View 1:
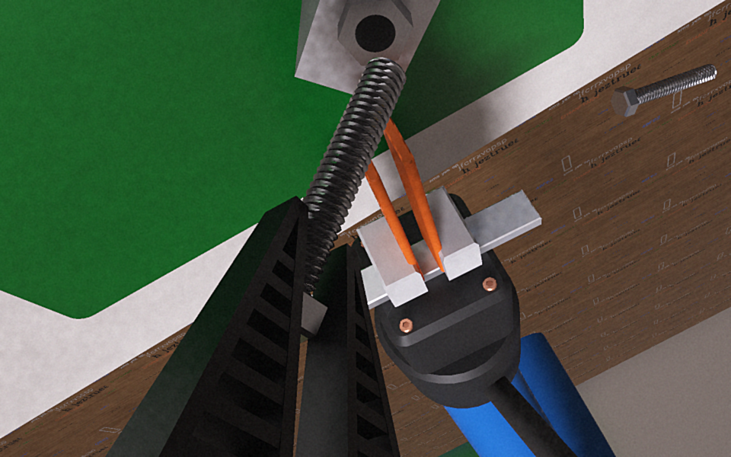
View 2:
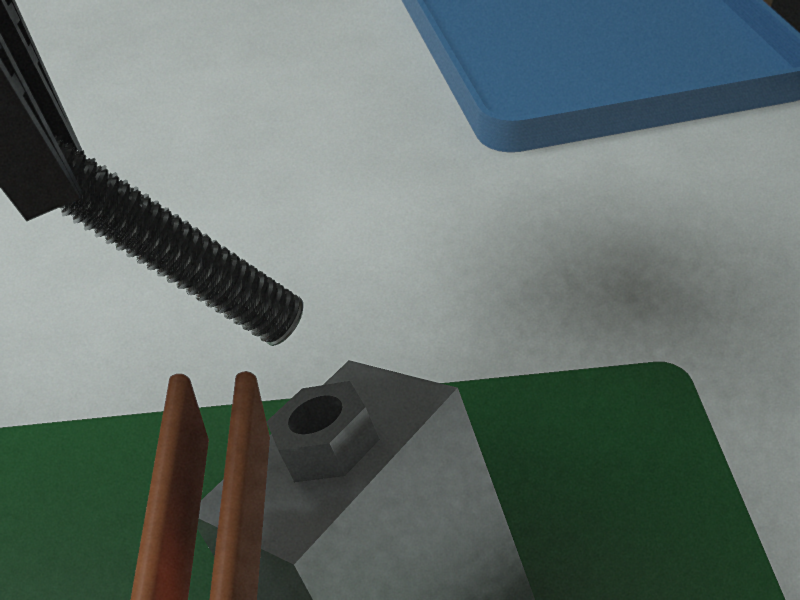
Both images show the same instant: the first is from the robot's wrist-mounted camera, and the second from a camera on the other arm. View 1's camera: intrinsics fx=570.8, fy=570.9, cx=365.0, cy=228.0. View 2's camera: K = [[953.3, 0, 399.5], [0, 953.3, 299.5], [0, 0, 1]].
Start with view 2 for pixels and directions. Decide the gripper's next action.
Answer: Swing the held part's tail end 29° right, pivoting on its leading end. Move the held part 2.2 mm left. Then guide it straight in.
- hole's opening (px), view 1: [375, 34]
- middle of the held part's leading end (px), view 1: [386, 71]
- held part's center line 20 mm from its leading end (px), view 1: [355, 140]
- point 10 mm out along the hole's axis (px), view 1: [377, 54]
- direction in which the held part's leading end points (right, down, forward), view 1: [0.35, -0.85, 0.39]
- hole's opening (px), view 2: [315, 414]
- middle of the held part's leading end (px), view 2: [286, 322]
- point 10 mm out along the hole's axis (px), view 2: [294, 371]
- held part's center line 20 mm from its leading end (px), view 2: [190, 259]
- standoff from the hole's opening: 19.7 mm
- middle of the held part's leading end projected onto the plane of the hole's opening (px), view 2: [326, 409]
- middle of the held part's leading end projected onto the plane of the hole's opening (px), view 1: [382, 29]
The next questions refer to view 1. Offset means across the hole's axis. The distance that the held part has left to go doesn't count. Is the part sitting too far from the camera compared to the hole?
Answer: No
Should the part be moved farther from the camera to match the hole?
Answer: Yes
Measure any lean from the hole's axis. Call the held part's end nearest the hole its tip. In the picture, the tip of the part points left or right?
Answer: right
